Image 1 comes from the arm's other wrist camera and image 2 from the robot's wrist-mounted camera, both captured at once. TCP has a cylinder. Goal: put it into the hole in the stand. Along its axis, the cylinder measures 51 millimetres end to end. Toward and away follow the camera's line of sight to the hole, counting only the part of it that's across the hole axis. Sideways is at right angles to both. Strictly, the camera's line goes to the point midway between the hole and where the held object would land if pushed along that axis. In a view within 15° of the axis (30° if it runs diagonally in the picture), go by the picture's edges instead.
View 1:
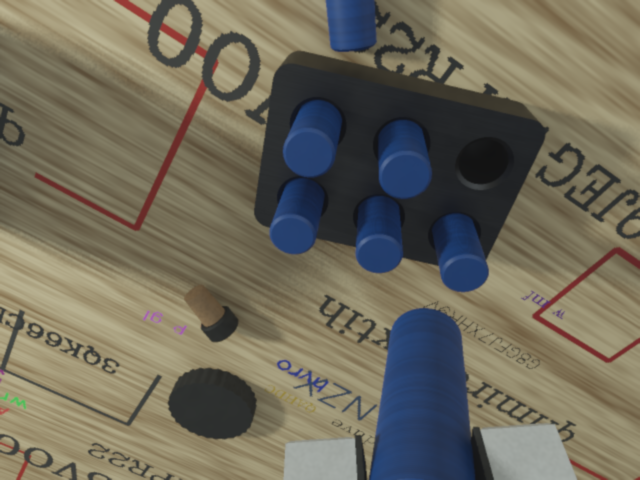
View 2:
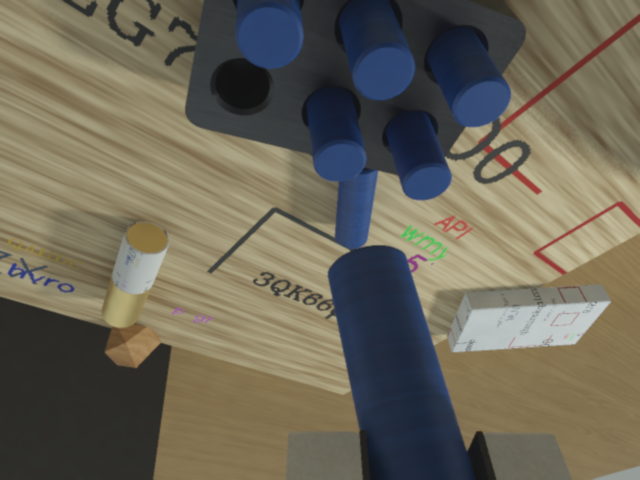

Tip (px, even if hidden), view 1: (425, 336)
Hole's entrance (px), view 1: (484, 164)
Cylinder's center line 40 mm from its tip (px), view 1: (421, 467)
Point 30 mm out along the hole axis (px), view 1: (501, 200)
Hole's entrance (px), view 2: (242, 88)
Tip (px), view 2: (365, 263)
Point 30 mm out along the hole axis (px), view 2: (240, 142)
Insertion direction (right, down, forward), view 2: [-0.08, -0.75, 0.66]
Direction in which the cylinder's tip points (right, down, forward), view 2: [-0.17, -0.84, 0.51]
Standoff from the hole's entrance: 84.2 mm
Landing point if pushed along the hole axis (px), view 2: (328, 65)
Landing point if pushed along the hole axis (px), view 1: (407, 187)
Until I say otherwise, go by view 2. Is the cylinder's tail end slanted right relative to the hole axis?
Yes
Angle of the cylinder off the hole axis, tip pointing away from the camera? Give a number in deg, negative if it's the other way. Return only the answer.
-10.1
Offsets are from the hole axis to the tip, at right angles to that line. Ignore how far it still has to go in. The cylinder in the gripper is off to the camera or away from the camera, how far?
To the camera, 6.7 mm.
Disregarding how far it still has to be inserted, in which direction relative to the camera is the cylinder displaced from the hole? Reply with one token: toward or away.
toward
